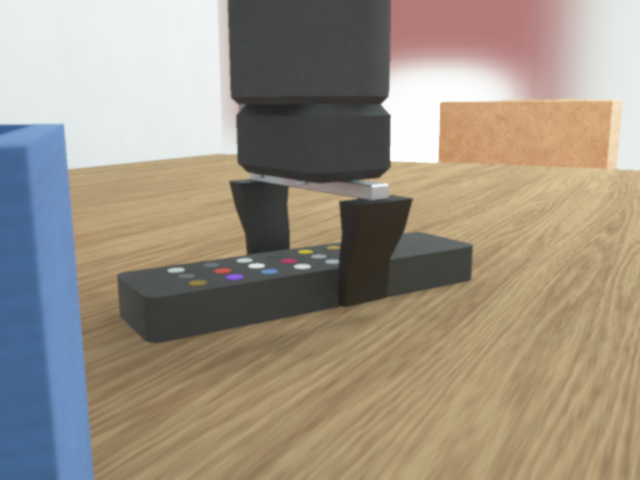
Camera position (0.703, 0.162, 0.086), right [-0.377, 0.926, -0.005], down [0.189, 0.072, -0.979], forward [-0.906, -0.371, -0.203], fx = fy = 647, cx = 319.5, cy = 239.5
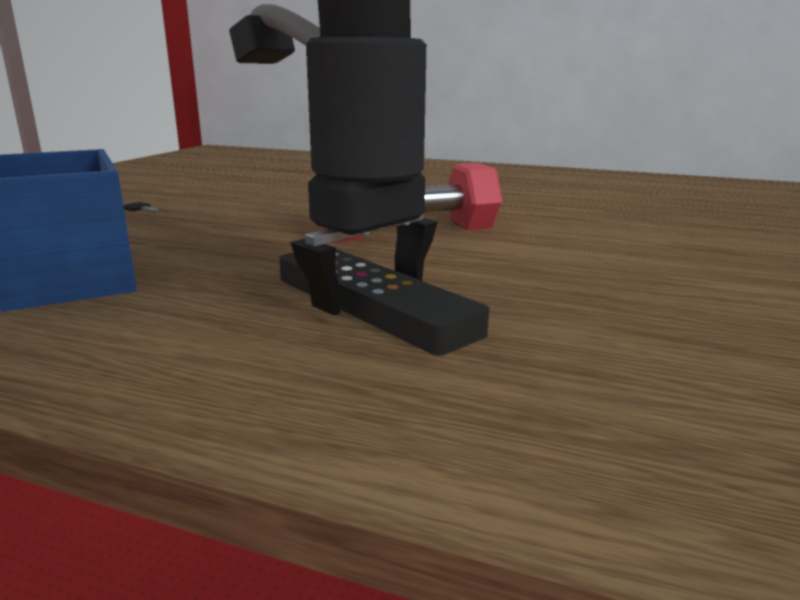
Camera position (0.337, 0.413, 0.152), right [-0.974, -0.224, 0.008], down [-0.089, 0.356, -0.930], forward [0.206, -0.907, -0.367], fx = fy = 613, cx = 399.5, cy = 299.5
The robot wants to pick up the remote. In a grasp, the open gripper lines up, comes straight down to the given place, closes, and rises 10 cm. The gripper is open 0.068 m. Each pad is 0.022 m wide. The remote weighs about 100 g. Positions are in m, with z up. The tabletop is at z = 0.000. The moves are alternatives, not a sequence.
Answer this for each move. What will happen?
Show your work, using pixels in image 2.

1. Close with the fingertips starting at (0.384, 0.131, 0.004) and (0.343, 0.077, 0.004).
Open fingertips: (430, 363) and (517, 330)
Their height above the table: 0.004 m
Way in: clear.
The fingers overlap it by 0.014 m from their tips.
They meet a corner or a slope.
That's too steep for friction to hold.
Answer: It slips out as the fingers close.

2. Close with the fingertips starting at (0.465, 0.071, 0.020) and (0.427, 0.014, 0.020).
Open fingertips: (322, 283) and (400, 261)
Their height above the table: 0.020 m
Way in: clear.
Between the pads: nothing. They close 0.002 m short of it.
Answer: The fingers miss it, and close on air.

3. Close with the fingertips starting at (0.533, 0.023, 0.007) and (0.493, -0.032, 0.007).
Open fingertips: (256, 269) and (332, 252)
Their height above the table: 0.007 m
Way in: clear.
The fingers overlap it by 0.010 m from their tips.
They meet a corner or a slope.
That's too steep for friction to hold.
Answer: It slips out as the fingers close.

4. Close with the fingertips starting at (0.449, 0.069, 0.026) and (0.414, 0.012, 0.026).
Open fingertips: (346, 275) and (421, 253)
Their height above the table: 0.026 m
Way in: clear.
Between the pads: nothing. They close 0.008 m short of it.
Answer: The fingers miss it, and close on air.

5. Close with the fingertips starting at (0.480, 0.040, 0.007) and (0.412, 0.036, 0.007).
Open fingertips: (317, 284) and (416, 291)
Their height above the table: 0.007 m
Way in: a finger hits the remote at (321, 264).
Answer: A finger hits the remote on the way in.

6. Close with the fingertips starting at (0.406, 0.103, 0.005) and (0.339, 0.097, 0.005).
Open fingertips: (401, 335) and (522, 342)
Their height above the table: 0.005 m
Way in: a finger hits the remote at (403, 307).
Answer: A finger hits the remote on the way in.
